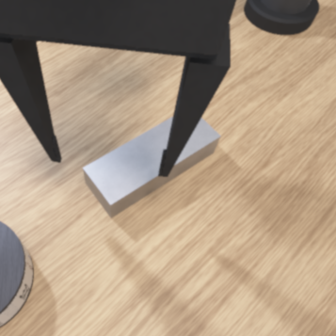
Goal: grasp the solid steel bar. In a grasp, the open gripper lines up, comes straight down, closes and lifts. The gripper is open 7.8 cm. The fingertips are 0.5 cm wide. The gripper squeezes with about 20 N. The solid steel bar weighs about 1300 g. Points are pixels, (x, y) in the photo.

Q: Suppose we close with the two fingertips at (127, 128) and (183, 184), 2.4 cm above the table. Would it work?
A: Yes
